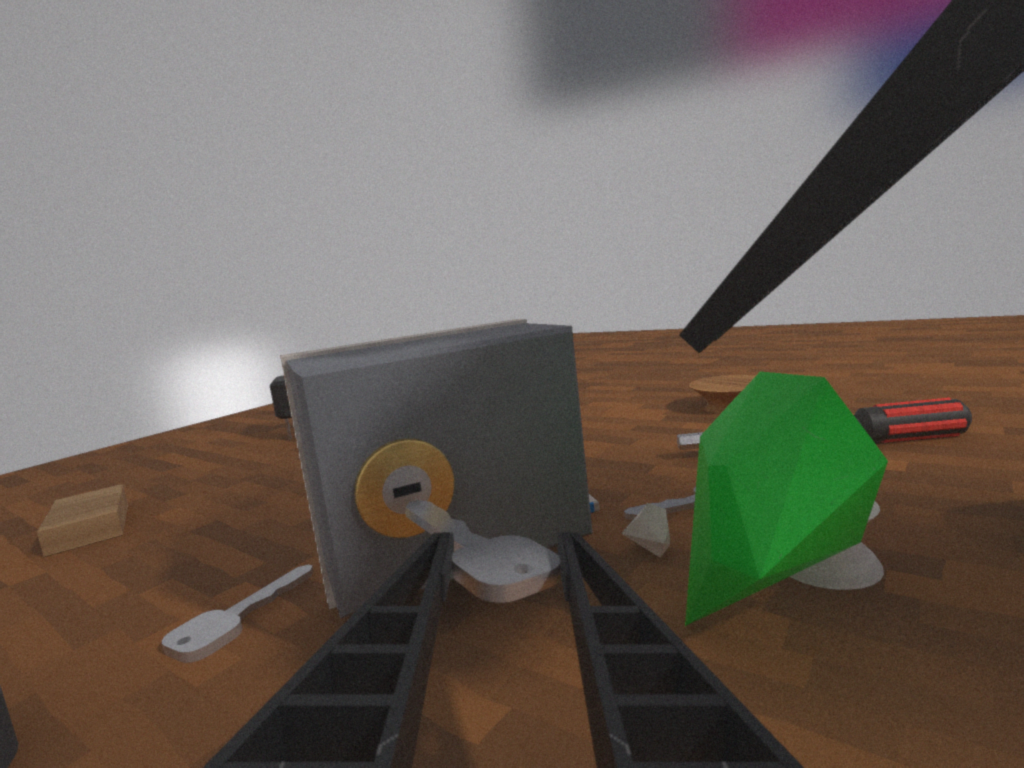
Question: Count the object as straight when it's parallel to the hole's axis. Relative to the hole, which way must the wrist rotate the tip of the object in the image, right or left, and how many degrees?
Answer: Right, 11 degrees

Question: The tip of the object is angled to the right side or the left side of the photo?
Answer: It is angled to the left side.

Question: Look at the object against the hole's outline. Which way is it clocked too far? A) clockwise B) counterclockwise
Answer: A

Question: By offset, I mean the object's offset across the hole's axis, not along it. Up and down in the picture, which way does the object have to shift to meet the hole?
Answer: Up

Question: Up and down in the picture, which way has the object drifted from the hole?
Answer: Down

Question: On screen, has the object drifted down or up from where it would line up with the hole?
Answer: Down
